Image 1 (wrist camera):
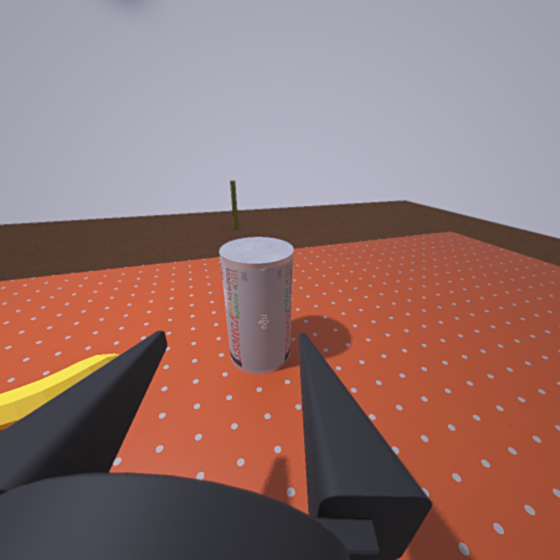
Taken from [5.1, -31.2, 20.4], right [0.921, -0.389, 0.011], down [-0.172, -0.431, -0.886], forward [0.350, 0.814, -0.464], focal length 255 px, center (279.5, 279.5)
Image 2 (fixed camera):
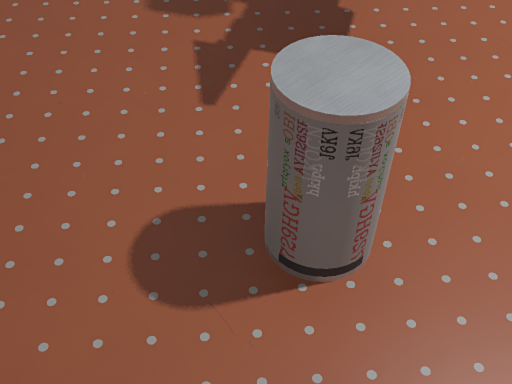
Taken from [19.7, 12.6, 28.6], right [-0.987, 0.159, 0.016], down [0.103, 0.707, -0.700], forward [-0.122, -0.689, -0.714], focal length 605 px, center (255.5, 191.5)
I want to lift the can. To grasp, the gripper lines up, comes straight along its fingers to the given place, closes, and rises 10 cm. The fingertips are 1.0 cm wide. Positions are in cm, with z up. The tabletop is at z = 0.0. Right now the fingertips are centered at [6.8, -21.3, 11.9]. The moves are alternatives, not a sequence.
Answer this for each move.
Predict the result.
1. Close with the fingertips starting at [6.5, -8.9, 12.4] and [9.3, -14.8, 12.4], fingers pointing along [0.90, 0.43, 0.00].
The fingers miss it, and close on air.
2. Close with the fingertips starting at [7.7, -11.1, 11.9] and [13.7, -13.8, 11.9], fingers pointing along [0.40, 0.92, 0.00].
It slips out as the fingers close.
